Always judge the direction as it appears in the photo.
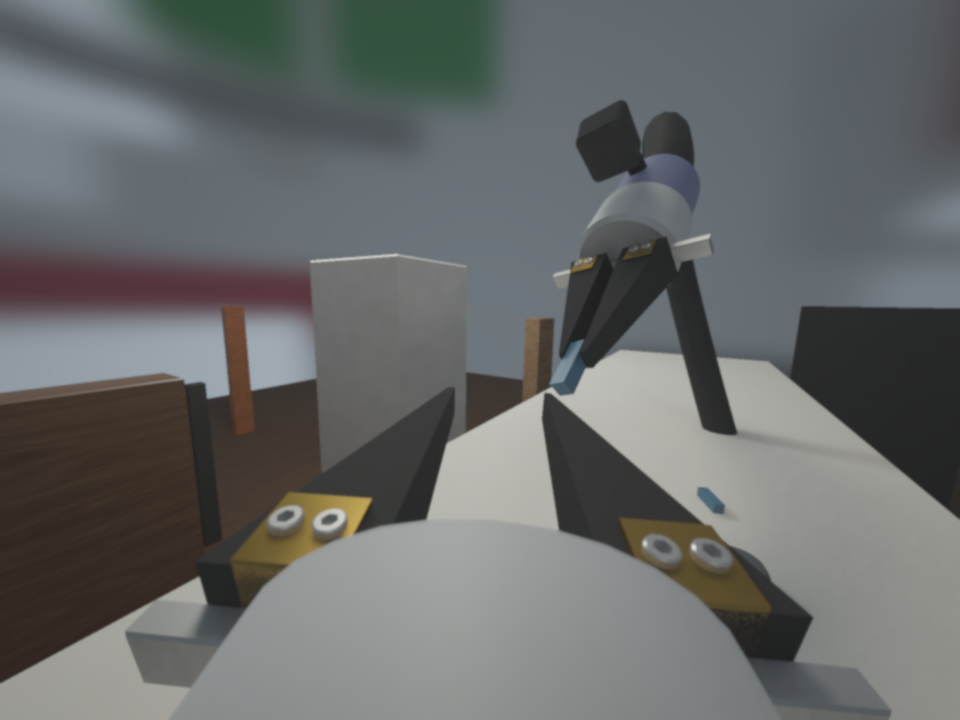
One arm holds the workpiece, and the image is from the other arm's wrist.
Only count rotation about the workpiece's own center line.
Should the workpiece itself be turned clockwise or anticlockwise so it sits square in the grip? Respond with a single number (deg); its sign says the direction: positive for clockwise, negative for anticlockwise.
+11
